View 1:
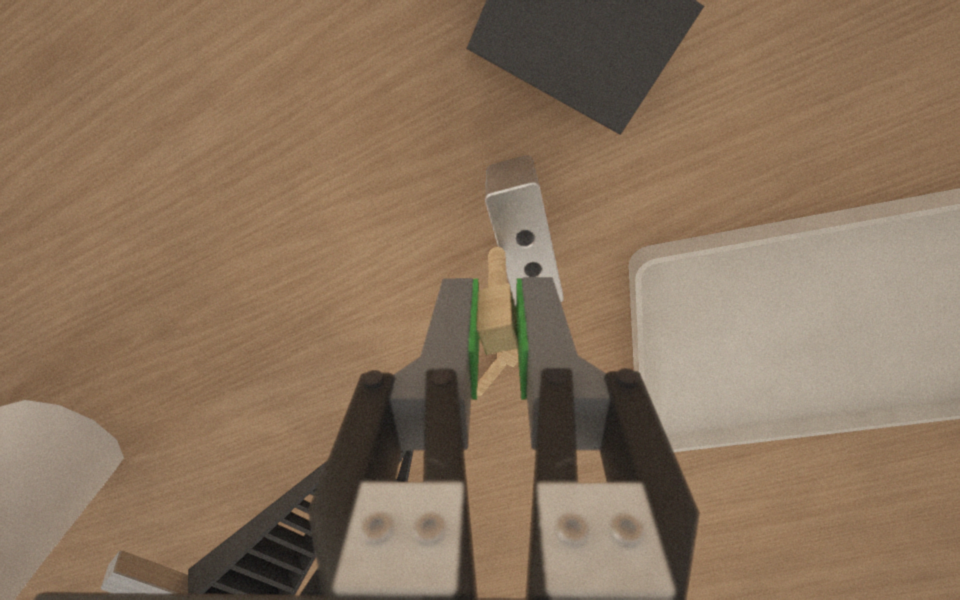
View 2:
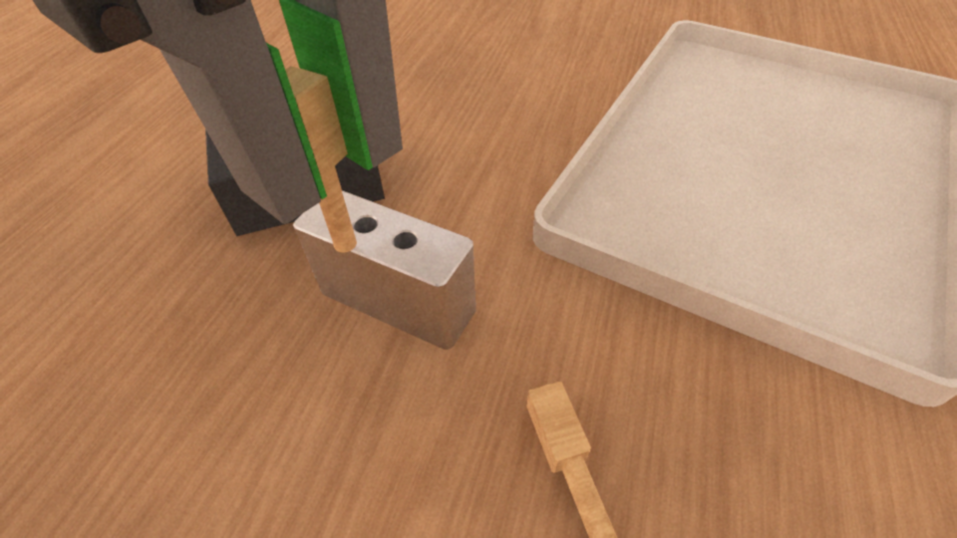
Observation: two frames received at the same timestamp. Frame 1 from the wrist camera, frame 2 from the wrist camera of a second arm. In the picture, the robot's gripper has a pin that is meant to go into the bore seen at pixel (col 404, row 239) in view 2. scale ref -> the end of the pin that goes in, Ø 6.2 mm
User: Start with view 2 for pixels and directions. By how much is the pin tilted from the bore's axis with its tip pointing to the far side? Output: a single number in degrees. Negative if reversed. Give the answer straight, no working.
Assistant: 0.0
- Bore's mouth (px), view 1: (533, 270)
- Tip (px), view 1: (497, 254)
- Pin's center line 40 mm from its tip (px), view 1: (498, 320)
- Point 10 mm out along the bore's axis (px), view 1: (535, 284)
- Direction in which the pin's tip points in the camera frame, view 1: [0.03, -0.56, 0.83]
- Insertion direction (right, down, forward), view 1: [0.03, -0.56, 0.83]
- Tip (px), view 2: (345, 244)
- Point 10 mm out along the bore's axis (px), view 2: (400, 214)
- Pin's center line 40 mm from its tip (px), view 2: (305, 119)
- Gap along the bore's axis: 2.8 mm
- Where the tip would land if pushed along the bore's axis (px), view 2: (347, 251)
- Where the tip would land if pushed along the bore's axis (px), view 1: (497, 250)
